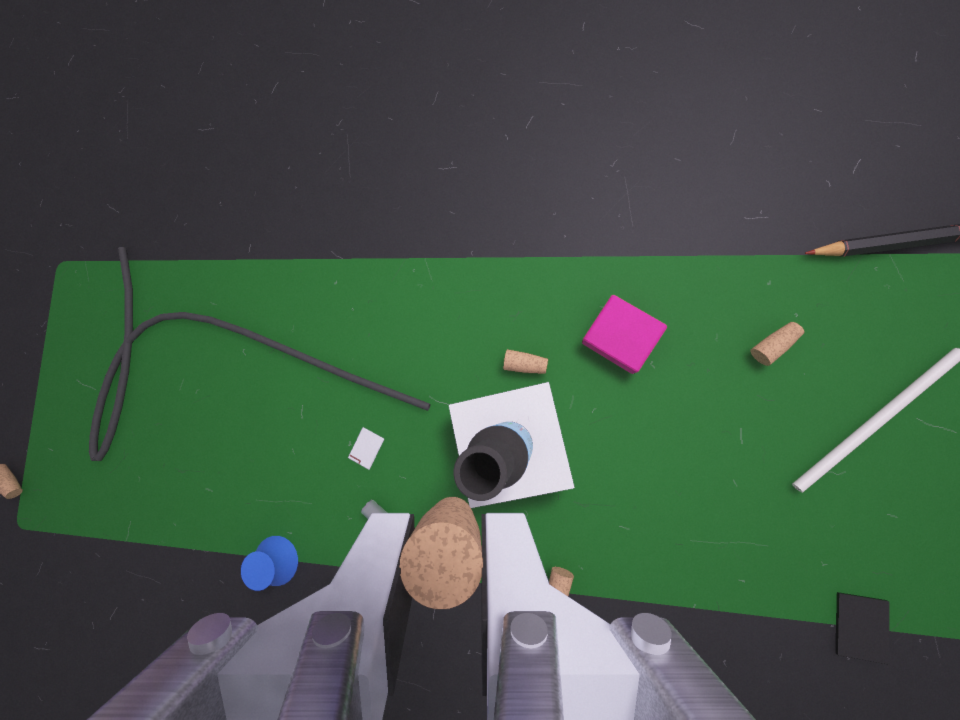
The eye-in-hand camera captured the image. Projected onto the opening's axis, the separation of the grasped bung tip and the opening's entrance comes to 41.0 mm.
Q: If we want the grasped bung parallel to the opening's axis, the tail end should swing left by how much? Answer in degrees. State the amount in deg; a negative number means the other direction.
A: 9.1

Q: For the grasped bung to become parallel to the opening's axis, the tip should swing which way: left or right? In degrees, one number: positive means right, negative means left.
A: 9.1

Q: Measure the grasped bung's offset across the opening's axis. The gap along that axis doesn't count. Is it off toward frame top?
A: No

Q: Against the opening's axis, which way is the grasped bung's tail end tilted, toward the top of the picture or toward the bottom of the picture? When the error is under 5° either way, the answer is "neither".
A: neither

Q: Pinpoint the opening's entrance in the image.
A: (479, 473)

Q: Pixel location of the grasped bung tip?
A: (452, 518)

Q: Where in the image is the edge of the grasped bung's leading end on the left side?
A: (430, 518)

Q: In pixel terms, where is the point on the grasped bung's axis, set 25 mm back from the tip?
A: (441, 562)

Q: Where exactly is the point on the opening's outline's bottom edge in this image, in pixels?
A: (479, 494)

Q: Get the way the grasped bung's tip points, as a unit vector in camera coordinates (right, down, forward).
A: [0.00, 0.09, 1.00]

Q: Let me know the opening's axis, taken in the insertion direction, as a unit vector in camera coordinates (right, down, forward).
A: [0.16, 0.11, 0.98]

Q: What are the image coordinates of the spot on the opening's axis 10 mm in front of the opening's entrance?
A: (474, 478)

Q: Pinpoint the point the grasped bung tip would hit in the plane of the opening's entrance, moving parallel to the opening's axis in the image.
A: (481, 485)
